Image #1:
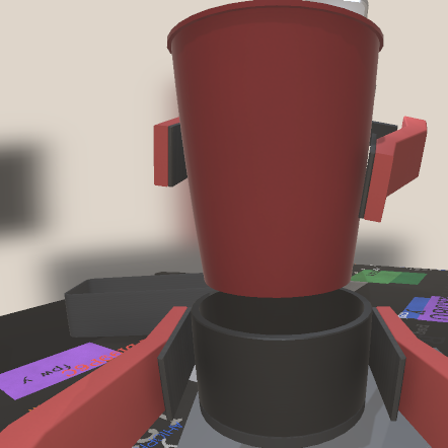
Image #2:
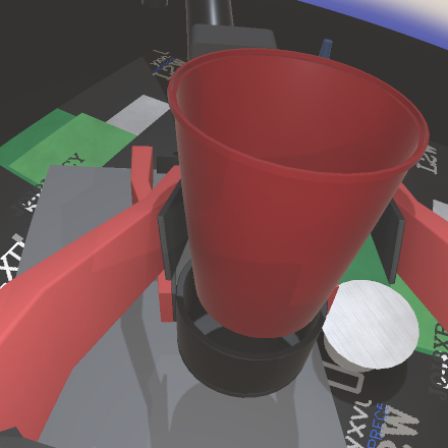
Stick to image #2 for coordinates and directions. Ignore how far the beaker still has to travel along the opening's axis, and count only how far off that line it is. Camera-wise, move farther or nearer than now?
Farther
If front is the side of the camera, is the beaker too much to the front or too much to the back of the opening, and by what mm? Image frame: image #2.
Too much to the front, 1.6 mm.
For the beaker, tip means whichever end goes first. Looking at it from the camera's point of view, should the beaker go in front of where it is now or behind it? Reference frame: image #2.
behind
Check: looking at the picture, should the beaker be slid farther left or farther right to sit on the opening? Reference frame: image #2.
Farther left
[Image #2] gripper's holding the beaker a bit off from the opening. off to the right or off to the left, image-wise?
to the right
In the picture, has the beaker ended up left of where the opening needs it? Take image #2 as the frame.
No
